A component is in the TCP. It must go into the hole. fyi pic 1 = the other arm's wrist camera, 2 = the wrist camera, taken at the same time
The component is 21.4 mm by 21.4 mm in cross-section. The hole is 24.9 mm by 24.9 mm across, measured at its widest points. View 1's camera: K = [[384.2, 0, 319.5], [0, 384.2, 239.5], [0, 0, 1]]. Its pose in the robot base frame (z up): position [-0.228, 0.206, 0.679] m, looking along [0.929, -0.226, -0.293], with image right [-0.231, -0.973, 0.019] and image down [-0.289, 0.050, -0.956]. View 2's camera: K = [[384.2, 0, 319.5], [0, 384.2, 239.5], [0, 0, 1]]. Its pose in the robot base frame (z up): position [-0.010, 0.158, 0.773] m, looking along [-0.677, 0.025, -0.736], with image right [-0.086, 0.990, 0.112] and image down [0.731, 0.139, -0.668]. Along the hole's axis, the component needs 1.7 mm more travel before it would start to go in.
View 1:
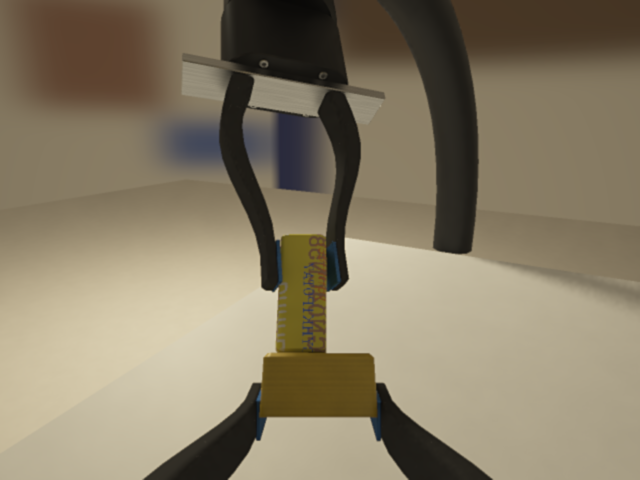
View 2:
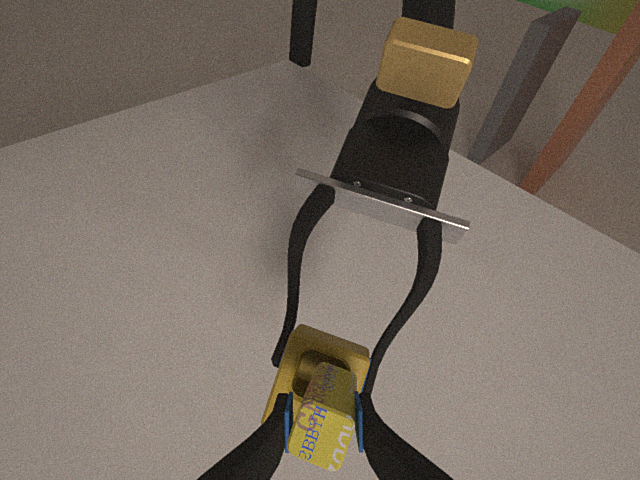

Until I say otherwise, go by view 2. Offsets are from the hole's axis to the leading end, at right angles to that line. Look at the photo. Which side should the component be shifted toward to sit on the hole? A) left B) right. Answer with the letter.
A

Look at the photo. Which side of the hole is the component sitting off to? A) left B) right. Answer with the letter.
B

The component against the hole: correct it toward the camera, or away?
toward the camera

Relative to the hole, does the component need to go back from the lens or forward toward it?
Forward toward the lens, 0.9 mm.

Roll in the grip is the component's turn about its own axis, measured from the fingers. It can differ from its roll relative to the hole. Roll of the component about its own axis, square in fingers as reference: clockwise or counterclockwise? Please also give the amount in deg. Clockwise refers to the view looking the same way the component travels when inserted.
19.7° clockwise

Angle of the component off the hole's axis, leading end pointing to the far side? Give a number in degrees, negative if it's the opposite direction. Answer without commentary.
0.0

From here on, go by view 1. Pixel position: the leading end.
(301, 354)

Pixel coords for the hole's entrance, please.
(319, 358)

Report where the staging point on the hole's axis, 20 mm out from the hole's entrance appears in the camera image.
(319, 312)

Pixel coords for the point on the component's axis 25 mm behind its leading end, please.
(302, 298)

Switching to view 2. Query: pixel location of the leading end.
(332, 386)

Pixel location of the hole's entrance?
(318, 379)

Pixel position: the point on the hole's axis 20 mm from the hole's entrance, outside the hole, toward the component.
(313, 393)

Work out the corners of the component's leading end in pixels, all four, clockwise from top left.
(320, 361), (357, 375), (344, 412), (307, 398)

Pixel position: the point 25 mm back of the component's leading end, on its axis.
(327, 406)

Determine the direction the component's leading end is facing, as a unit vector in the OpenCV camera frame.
[0.11, 0.04, 0.99]

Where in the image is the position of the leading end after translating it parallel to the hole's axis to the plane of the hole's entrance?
(332, 385)

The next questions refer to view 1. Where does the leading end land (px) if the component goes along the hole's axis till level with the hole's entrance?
(301, 358)
